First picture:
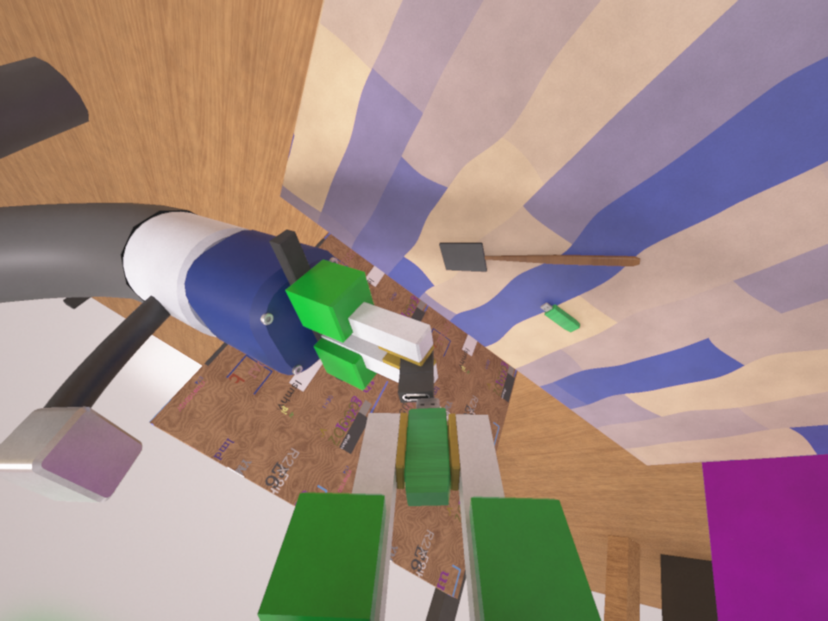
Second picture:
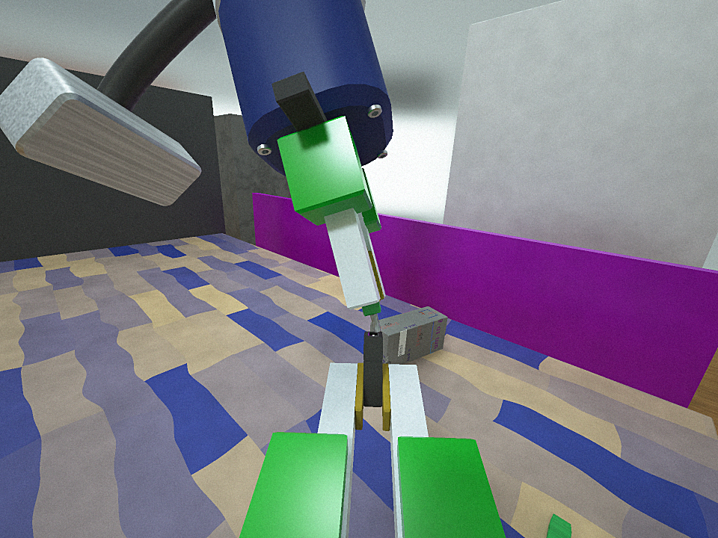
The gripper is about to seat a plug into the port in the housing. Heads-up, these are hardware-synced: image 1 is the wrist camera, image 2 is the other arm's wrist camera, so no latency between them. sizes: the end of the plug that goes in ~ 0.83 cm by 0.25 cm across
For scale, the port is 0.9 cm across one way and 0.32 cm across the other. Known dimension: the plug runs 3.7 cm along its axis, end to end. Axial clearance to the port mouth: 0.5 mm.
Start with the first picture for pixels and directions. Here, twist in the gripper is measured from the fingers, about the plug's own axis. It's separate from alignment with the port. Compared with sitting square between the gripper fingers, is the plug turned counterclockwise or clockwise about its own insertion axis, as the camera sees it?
Counterclockwise
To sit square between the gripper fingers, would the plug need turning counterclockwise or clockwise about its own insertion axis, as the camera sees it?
Clockwise
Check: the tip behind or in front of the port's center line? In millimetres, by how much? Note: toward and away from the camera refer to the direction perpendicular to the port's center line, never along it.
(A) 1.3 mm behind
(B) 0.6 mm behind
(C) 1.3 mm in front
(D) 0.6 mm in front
A
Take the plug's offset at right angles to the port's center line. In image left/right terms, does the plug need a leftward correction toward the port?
Yes
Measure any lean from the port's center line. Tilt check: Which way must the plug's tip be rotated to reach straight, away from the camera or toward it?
The tip must be rotated 16° toward the camera.
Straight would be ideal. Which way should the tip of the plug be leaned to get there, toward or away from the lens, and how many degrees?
Toward the lens, 16°
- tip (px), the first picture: (427, 400)
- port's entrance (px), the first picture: (416, 397)
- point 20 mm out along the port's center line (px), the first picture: (414, 451)
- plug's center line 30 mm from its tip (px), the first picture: (427, 474)
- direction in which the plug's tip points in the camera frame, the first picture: [0.04, -0.47, 0.88]
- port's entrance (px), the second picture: (373, 334)
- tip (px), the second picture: (378, 331)
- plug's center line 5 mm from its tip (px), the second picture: (374, 318)
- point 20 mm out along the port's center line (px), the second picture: (373, 279)
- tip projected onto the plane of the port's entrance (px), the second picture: (378, 332)
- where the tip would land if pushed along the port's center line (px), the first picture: (427, 399)
